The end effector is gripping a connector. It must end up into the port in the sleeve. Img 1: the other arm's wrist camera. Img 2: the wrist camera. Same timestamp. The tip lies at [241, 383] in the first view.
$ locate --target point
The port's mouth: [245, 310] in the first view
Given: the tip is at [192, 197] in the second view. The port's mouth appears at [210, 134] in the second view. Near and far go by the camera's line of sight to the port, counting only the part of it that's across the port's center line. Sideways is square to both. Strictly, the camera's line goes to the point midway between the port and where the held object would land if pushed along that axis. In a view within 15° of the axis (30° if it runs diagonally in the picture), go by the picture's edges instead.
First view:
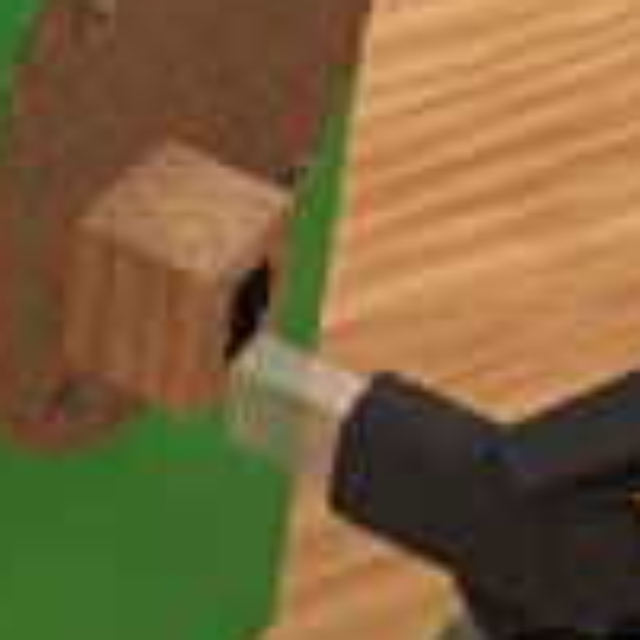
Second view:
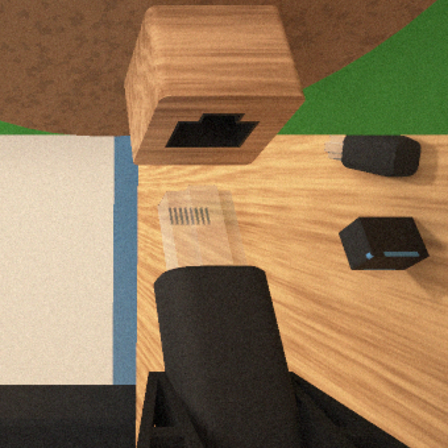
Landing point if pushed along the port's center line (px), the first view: [194, 360]
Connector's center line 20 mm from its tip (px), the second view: [212, 304]
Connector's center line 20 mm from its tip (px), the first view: [395, 459]
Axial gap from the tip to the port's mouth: 6.4 mm
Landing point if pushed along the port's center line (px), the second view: [187, 167]
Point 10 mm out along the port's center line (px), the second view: [220, 187]
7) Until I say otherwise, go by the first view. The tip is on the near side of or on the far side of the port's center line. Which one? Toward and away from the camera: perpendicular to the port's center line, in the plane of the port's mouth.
Near side
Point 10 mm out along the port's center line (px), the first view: [317, 344]
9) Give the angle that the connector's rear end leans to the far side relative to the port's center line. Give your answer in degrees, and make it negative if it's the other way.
1
